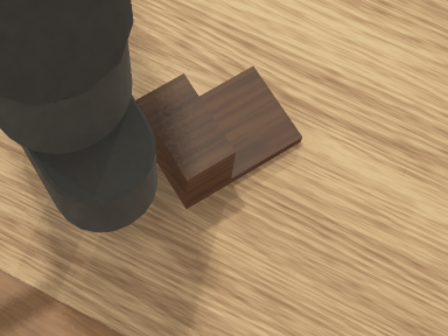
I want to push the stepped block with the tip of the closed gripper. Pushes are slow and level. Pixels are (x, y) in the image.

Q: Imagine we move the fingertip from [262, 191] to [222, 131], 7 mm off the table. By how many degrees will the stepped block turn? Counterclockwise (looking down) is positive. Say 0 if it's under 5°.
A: 39
